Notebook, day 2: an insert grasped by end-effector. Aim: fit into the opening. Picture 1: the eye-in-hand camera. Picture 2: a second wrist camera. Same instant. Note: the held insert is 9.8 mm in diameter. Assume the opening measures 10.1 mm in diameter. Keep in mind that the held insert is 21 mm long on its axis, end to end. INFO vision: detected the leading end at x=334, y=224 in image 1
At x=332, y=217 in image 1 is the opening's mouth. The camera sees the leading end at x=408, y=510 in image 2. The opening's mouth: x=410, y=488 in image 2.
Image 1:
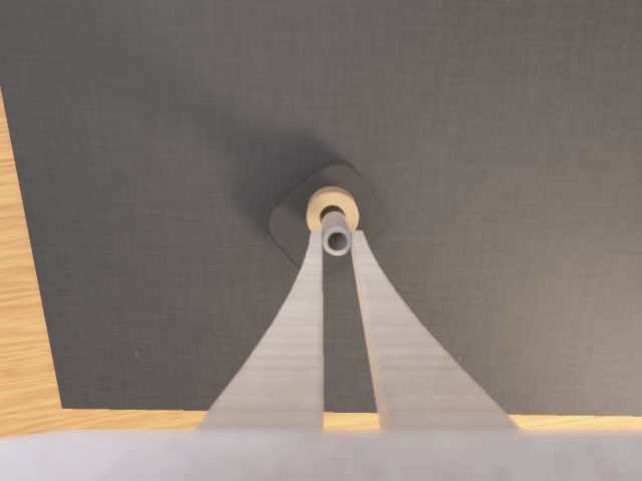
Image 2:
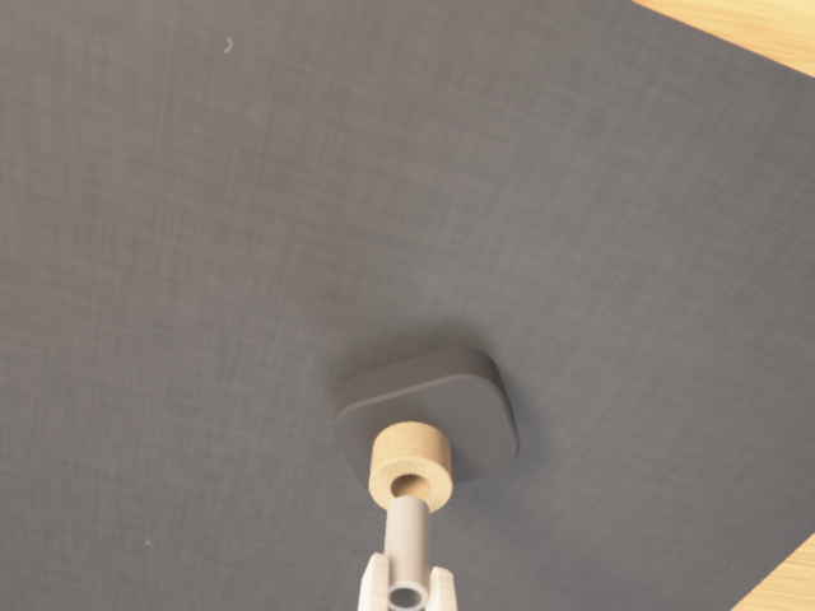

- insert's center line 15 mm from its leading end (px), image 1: x=336, y=235
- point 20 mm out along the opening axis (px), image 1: x=333, y=231
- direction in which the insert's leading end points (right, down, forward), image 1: [-0.01, -0.30, 0.95]
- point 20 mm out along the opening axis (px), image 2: x=409, y=562
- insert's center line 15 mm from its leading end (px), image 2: x=406, y=569
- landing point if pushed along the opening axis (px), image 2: x=409, y=486
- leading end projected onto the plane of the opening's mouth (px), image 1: x=334, y=219
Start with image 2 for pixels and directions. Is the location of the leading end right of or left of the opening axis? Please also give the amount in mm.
0.4 mm left
